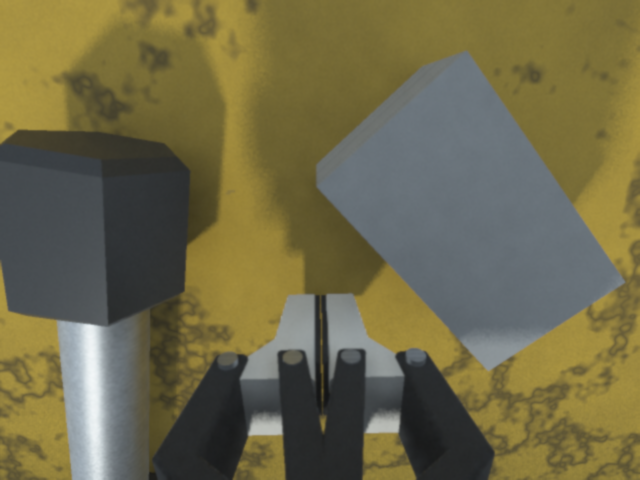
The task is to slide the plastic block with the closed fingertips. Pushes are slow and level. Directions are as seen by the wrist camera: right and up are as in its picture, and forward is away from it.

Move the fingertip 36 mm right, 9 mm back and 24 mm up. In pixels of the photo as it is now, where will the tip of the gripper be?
[441, 245]

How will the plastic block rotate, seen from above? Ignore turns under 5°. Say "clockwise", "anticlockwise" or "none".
anticlockwise

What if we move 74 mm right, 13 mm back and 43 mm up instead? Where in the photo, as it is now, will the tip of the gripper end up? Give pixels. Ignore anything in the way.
[578, 180]
